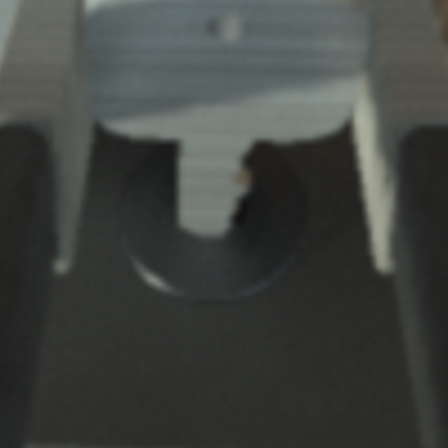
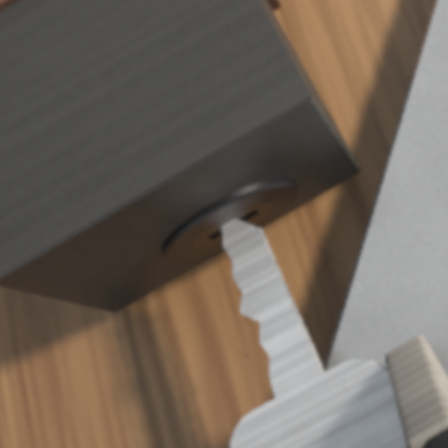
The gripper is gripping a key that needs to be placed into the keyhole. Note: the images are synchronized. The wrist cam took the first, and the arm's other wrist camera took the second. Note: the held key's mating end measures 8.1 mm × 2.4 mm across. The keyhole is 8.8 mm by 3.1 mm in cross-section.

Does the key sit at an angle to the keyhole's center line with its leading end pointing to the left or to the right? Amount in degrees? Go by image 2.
2.3° right

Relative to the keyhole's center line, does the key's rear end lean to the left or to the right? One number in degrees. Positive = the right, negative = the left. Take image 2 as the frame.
-2.3

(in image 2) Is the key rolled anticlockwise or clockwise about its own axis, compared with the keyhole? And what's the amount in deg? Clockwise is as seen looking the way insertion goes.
1.7° anticlockwise

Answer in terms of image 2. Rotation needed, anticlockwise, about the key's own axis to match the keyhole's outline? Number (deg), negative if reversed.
-1.7

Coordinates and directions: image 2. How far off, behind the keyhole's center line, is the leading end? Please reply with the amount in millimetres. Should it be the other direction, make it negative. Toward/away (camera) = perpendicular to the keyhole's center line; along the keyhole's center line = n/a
-2.2

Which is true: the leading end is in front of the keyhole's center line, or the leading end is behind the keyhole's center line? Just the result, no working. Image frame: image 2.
In front
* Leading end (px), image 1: (211, 226)
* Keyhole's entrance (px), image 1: (212, 211)
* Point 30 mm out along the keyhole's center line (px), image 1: (210, 89)
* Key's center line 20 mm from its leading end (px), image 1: (217, 151)
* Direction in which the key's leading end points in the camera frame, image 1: [-0.04, 0.51, 0.86]
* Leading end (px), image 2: (230, 223)
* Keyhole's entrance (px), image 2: (233, 224)
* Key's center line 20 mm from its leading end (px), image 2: (282, 346)
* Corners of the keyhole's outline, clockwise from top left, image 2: (206, 237), (254, 209), (259, 212), (212, 239)
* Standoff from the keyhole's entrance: 0.2 mm
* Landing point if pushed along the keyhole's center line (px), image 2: (230, 222)
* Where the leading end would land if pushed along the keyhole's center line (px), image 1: (211, 227)

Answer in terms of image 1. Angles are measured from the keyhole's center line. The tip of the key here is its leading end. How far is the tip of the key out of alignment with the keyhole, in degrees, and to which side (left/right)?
2.3 degrees, left

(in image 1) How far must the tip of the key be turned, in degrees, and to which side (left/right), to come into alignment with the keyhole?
2.3 degrees, right
